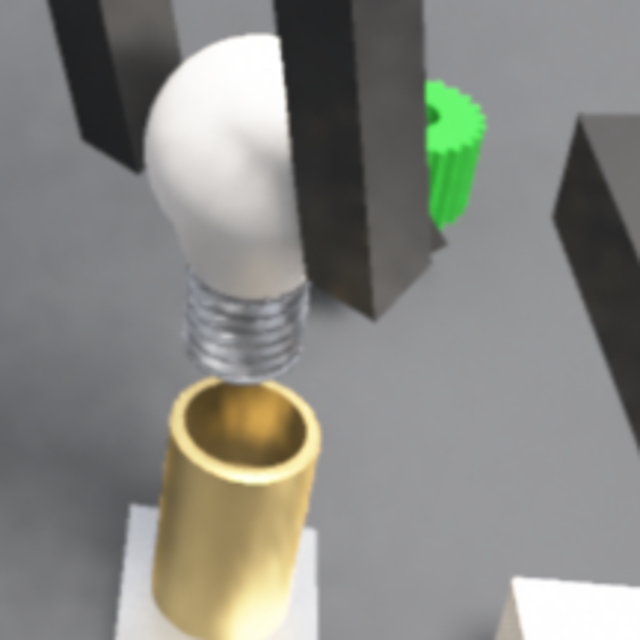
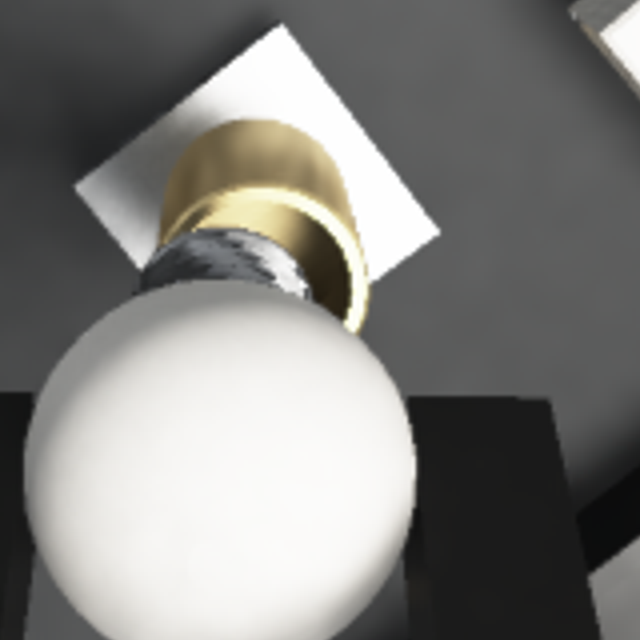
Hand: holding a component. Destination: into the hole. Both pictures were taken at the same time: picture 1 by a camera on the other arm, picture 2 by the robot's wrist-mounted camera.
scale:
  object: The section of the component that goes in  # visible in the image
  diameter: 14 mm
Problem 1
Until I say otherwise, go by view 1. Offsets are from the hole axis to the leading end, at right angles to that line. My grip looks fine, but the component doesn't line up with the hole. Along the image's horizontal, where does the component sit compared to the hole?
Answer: To the left of it.
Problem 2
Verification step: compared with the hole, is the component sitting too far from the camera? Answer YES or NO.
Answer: YES
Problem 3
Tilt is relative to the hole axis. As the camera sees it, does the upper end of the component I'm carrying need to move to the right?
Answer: Yes
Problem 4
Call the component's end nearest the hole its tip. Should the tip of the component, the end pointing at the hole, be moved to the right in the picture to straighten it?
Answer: No
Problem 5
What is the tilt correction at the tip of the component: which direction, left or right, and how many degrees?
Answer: Left, 3°
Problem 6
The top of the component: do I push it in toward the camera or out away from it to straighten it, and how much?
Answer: Out away from the camera, 4 degrees
